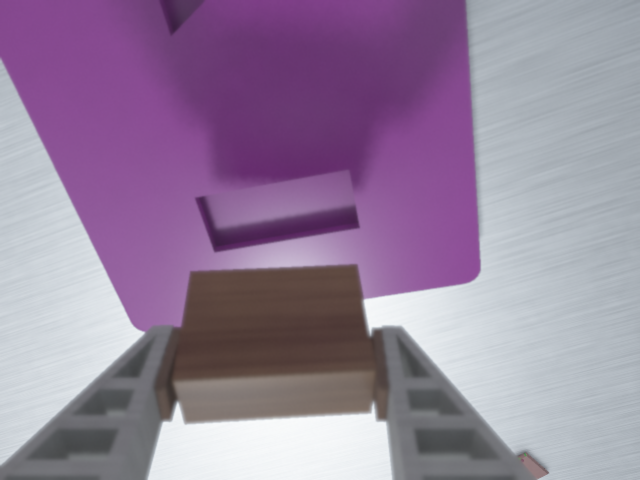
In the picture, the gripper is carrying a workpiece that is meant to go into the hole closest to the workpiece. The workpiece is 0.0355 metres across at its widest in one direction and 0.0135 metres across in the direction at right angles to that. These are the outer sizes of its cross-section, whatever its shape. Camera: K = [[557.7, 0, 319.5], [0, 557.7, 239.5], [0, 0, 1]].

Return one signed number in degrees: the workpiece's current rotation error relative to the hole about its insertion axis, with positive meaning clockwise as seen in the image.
11
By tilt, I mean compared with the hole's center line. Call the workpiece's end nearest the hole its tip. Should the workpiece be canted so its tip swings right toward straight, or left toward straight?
Right
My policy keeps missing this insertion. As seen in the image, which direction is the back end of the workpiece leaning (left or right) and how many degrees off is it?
Right, 5 degrees
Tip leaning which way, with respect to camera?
Toward the camera.
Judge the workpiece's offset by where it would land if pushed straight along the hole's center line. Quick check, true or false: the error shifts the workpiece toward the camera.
False
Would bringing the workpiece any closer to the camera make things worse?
No
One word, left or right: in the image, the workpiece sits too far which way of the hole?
right
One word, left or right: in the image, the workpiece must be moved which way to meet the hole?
left
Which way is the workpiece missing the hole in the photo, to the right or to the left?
It's missing it to the right.
